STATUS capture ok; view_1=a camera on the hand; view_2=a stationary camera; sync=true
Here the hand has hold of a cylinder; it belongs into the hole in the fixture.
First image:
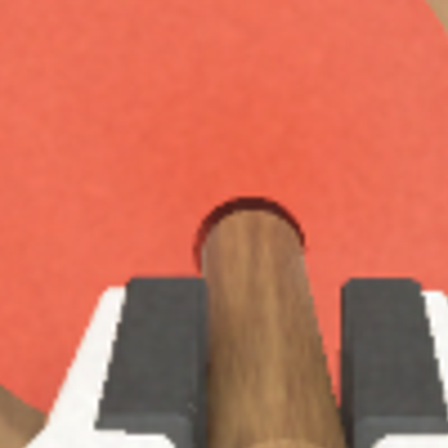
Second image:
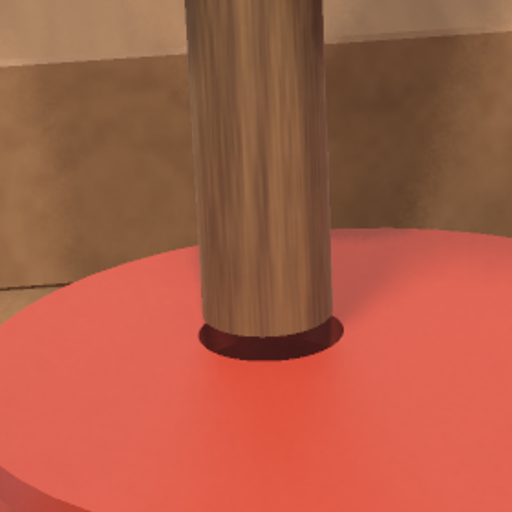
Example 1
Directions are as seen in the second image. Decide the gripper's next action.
It's lined up and straight, so guide it straight in.
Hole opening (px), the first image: [249, 250]
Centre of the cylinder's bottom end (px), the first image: [252, 259]
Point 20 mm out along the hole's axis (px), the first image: [257, 309]
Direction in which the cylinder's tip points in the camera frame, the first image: [-0.06, -0.33, 0.94]
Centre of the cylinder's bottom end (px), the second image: [267, 311]
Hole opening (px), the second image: [271, 332]
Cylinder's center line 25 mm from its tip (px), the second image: [255, 47]
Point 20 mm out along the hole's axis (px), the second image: [261, 124]
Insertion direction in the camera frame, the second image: [0.04, 0.87, 0.50]
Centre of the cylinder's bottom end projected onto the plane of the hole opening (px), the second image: [268, 330]
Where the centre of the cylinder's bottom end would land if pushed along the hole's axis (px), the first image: [251, 253]
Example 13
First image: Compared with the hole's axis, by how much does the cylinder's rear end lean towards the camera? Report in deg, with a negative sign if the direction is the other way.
0
